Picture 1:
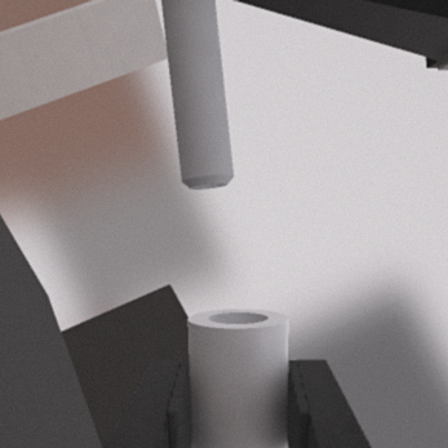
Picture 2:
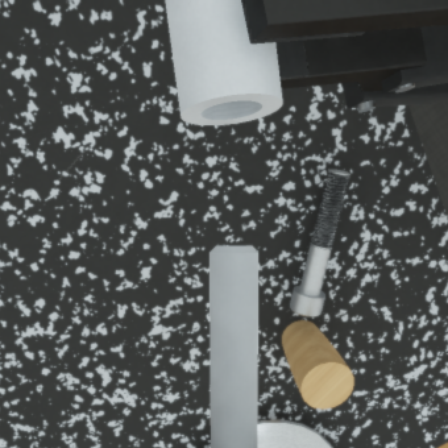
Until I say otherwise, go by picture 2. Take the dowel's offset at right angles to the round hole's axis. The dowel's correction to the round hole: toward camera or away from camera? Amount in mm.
Toward camera, 4 mm.
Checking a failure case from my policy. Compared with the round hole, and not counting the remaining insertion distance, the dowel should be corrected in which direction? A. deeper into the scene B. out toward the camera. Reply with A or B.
B
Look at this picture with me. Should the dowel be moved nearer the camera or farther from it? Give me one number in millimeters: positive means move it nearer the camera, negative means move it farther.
+4 mm
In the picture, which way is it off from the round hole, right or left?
left
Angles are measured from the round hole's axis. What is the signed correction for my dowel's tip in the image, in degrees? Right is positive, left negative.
-7.4°
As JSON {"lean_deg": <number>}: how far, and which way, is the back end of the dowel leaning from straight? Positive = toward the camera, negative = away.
{"lean_deg": -3.1}
